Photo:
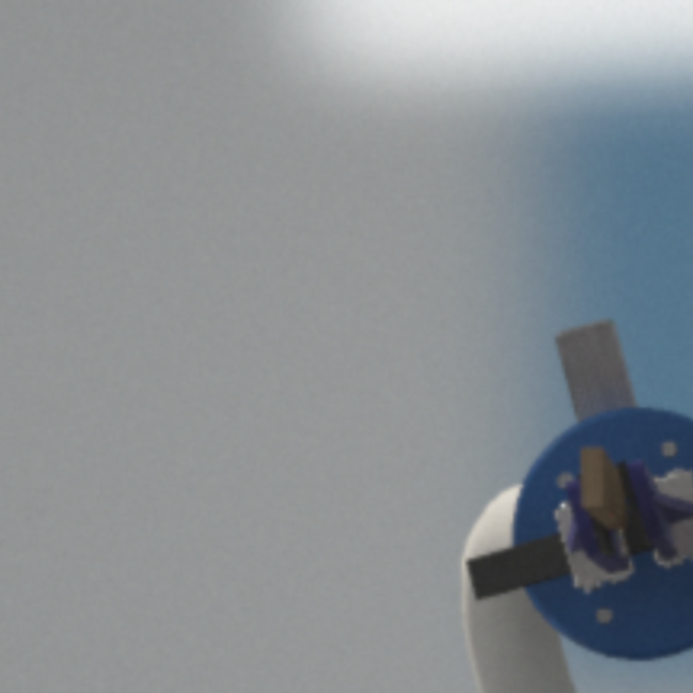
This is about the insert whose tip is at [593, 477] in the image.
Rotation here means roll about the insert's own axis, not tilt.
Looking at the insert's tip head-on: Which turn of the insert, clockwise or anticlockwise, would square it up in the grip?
Anticlockwise
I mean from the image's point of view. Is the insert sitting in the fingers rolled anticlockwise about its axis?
No
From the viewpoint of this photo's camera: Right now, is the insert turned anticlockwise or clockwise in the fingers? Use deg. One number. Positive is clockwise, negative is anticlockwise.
14
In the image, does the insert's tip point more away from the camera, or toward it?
Toward
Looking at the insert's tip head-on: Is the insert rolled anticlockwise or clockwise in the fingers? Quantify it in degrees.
Clockwise, 14°
